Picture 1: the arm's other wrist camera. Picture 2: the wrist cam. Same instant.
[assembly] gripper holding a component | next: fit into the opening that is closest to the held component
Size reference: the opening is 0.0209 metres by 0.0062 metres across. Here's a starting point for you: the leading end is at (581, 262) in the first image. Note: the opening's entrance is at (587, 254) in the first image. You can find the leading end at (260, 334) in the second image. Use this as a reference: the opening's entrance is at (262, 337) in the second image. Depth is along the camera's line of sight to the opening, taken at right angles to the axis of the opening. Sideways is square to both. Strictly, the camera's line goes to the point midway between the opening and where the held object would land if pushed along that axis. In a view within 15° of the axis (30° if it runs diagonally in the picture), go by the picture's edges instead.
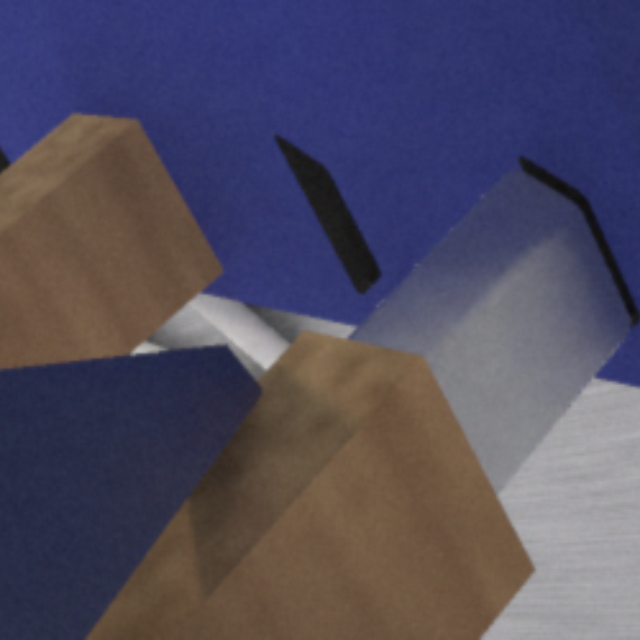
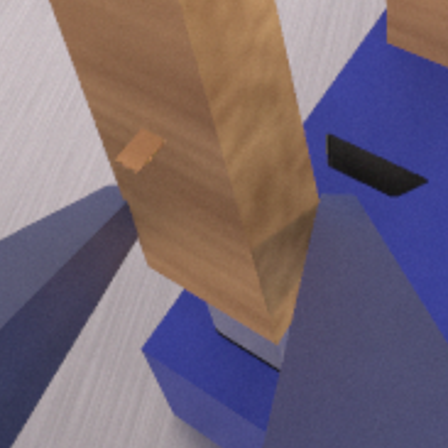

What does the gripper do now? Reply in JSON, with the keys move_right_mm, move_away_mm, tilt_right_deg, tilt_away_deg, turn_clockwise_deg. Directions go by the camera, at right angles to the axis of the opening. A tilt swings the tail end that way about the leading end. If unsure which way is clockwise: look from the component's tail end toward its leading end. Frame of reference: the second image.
{"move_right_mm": 0.1, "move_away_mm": 0.1, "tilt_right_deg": 0, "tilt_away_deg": 0, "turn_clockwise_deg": 0}

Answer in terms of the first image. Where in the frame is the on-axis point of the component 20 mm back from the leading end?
(440, 425)

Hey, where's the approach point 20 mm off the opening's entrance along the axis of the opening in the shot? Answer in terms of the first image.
(447, 415)

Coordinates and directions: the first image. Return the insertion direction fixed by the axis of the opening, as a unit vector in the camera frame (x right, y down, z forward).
[0.59, -0.54, 0.60]

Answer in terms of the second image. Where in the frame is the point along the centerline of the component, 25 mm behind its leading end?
(236, 253)

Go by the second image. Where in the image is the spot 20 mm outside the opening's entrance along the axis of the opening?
(243, 273)

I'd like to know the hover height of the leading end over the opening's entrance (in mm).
1.0

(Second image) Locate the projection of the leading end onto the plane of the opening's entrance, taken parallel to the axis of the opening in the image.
(261, 337)

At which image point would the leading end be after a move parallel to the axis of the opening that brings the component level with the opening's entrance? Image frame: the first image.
(588, 254)

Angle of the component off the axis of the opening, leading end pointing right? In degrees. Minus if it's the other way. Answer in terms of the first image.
0
